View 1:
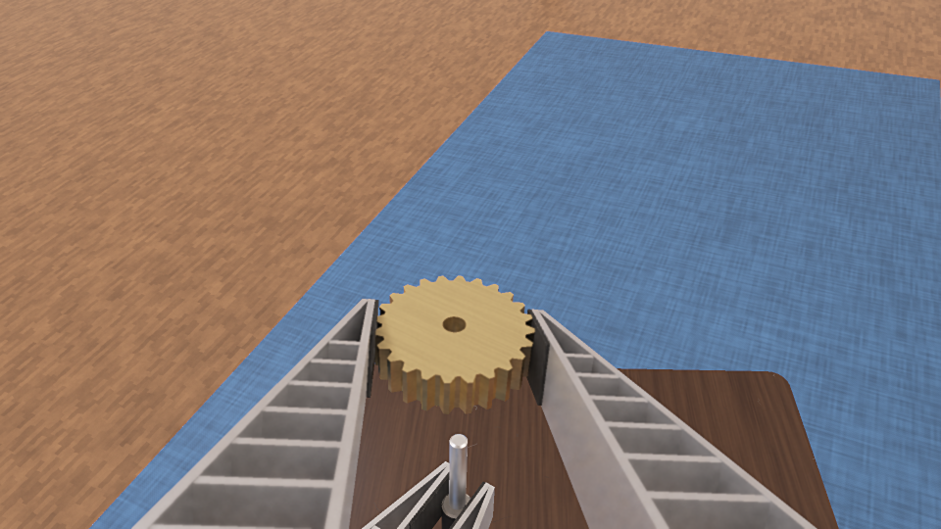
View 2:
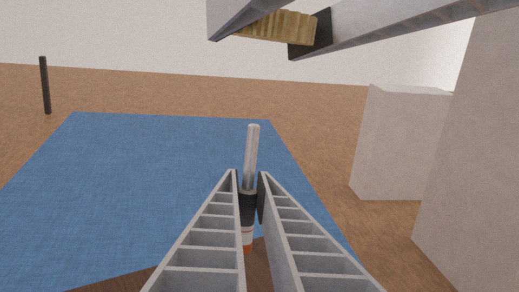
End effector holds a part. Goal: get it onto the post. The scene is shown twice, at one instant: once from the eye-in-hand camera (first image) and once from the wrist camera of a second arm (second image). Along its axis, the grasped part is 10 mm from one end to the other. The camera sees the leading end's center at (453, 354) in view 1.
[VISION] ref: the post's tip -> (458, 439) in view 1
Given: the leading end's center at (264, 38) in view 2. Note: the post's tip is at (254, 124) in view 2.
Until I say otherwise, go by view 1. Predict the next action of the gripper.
Shift the part 1.8 mm right and 3.1 mm away from the camera. Then guide it straight on.

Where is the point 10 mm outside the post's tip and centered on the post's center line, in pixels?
(459, 415)

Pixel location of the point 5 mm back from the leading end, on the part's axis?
(453, 339)

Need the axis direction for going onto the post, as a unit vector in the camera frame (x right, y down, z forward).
[-0.02, 0.82, 0.58]

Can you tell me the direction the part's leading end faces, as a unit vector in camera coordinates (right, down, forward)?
[-0.05, 0.80, 0.59]

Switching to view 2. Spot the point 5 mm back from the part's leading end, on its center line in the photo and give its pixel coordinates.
(266, 25)

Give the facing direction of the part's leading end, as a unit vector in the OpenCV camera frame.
[-0.14, 0.96, 0.24]

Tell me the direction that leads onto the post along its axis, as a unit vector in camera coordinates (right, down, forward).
[-0.11, 0.97, 0.24]

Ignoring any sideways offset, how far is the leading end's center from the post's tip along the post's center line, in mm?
34.9 mm

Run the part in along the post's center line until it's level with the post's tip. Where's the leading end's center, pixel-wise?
(255, 126)

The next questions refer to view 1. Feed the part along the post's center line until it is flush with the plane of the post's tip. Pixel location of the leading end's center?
(452, 448)

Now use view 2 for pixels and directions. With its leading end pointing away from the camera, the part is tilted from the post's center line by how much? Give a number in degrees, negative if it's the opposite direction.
0
